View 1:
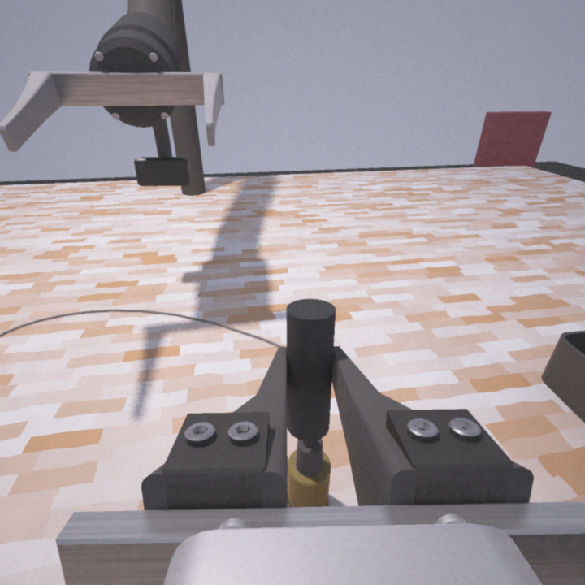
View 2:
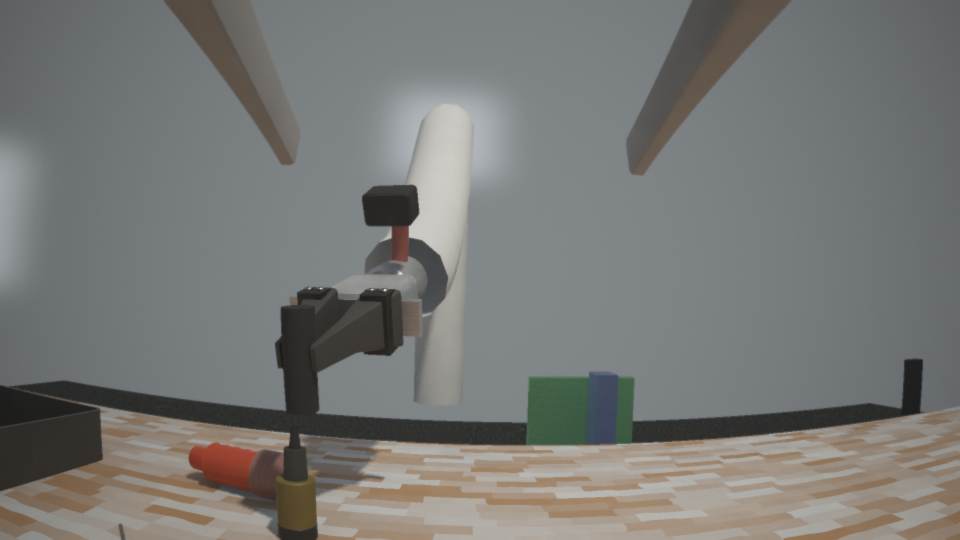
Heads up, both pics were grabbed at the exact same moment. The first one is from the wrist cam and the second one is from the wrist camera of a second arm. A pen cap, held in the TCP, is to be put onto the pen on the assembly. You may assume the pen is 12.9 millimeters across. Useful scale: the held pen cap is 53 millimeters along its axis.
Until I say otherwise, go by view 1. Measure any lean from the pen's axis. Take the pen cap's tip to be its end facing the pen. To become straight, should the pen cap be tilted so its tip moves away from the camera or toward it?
It should be tilted so its tip moves away from the camera.

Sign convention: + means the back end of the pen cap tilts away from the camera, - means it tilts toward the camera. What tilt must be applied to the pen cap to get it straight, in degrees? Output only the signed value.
-8

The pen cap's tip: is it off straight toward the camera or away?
Toward, by 8°.

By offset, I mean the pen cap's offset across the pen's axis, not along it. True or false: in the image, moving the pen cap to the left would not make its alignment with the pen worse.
False

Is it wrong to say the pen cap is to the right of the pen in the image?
Yes

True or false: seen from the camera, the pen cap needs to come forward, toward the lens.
False

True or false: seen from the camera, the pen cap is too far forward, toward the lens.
True
